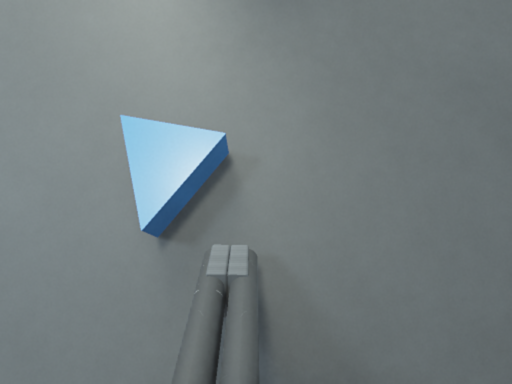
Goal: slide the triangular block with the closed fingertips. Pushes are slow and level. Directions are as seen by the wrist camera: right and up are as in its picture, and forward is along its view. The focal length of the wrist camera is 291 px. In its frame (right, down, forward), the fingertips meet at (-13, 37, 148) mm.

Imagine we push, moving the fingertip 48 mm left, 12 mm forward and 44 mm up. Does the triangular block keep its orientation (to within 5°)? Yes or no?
No

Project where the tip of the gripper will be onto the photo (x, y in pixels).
(145, 179)

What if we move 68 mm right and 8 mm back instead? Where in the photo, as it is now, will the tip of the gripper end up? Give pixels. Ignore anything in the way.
(371, 270)

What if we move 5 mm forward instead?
(231, 263)
